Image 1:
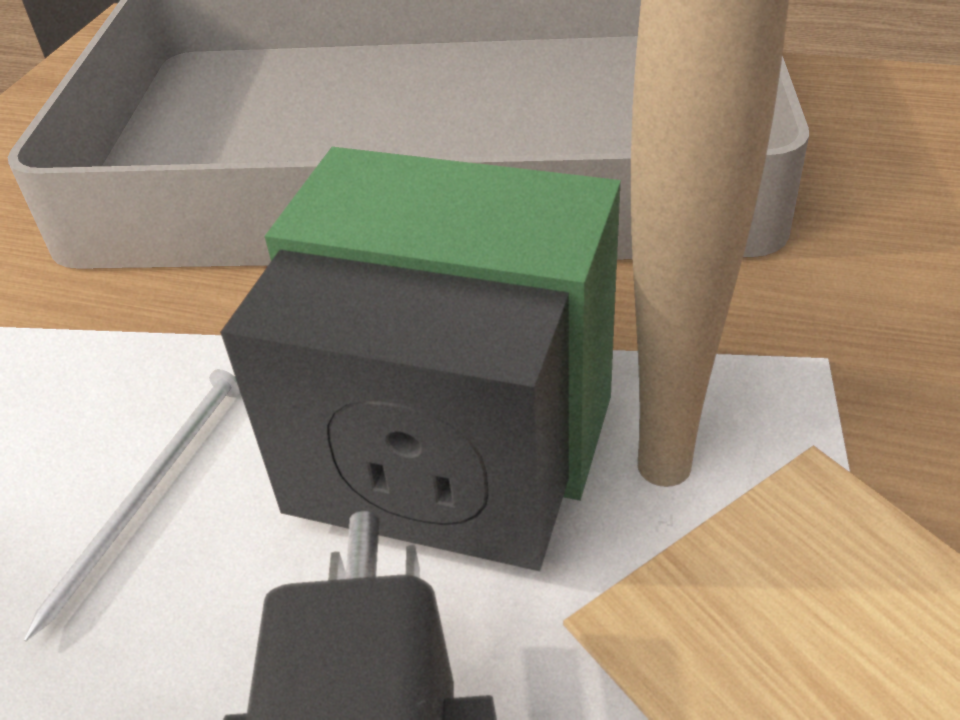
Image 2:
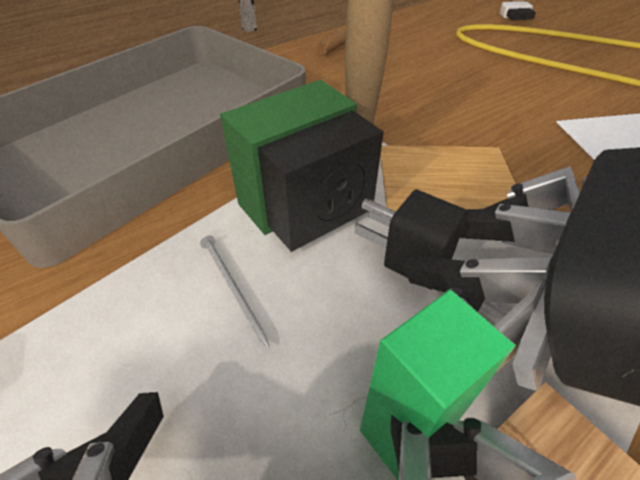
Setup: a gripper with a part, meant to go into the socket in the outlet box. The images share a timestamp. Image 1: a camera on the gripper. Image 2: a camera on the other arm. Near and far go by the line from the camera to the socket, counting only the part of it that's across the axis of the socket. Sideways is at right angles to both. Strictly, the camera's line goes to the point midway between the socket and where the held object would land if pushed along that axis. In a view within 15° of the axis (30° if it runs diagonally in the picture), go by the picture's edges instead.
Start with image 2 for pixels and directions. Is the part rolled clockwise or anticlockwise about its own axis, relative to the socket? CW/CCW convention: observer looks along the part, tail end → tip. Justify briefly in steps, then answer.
Across its tip, its midline runs from (354, 221) to (370, 203)
Matched to the socket, that would run from (354, 220) to (370, 203)
So it's rolled about 2° anticlockwise
Final answer: anticlockwise

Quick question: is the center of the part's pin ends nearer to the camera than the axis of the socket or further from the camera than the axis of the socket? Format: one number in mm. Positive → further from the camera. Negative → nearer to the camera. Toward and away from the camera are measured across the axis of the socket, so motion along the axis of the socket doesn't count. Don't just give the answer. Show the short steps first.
Image 2: tip at (363, 212), socket at (340, 193)
Image 1: tip at (370, 540), socket at (407, 466)
Let g be the gap along the axis, d the offset away from image 2's camera, and s the offset downward in image 2
s ≈ -0.4 mm
In image 2 it looks 13.4 mm out along the axis: 0.81 g + 0.58 d = 13.4
In image 1 it looks -0.4 mm across the axis (right is positive): 0.85 d - 0.53 s = -0.4
Solving: g = 17.1 mm, d = -0.7 mm
Final answer: -0.7

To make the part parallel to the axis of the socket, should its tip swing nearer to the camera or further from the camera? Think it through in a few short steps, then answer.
If it were straight, the part would be seen about 59° from end-on
It's seen about 70° from end-on
Its tail end leans 70 - 59 = 11° further from the camera, so its tip points nearer to the camera
Final answer: further
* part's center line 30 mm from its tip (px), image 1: (360, 710)
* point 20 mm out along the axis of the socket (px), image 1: (365, 557)
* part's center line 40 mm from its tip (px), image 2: (443, 248)
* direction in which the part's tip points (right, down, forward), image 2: [-0.81, -0.42, 0.40]
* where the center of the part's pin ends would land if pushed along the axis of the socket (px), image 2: (340, 192)
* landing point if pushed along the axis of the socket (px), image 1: (406, 463)

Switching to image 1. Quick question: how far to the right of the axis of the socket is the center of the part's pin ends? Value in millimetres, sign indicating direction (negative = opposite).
-0.4

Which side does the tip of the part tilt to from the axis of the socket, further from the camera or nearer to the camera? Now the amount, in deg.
further, 8°

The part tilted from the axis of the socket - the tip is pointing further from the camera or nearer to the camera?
further
